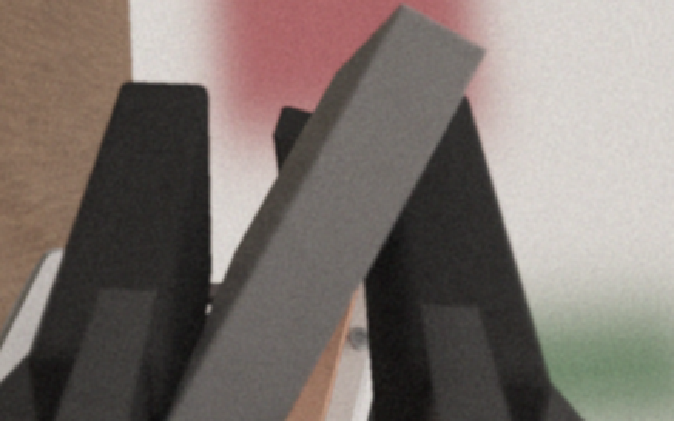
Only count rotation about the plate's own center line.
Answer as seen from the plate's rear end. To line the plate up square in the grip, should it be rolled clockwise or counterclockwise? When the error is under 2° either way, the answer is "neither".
Counterclockwise

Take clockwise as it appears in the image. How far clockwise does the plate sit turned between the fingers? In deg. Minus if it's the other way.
28

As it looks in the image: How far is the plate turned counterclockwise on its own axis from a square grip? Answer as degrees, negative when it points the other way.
-28

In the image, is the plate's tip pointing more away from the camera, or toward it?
Away
